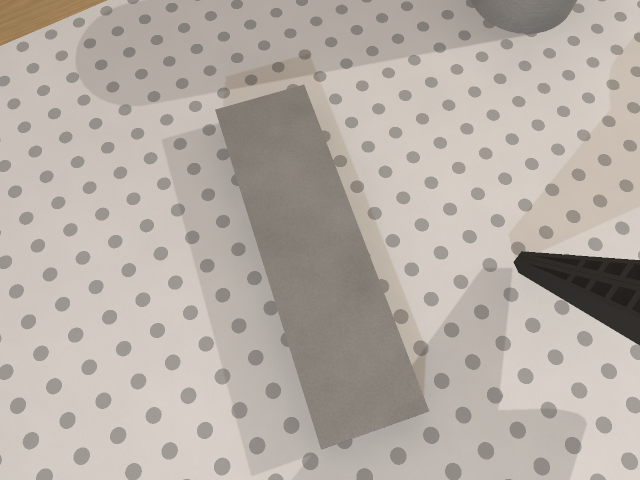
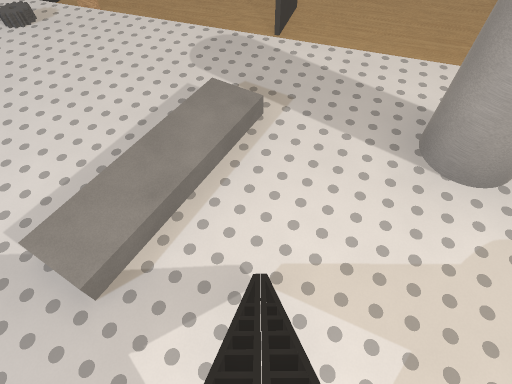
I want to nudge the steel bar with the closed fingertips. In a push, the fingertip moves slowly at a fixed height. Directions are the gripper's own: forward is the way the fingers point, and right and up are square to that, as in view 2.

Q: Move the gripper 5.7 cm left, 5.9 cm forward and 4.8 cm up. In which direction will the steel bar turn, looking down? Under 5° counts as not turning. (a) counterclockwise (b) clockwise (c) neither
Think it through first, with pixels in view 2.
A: The push goes from (260, 281) to (166, 161).
In view 2, it goes mostly up.
The center of mass is at (166, 164).
The push's line passes through the center of mass.
Pushing up, through the center of mass, slides it with almost no turn.
Answer: c

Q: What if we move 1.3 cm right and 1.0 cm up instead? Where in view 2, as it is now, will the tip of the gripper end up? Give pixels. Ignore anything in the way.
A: (288, 261)
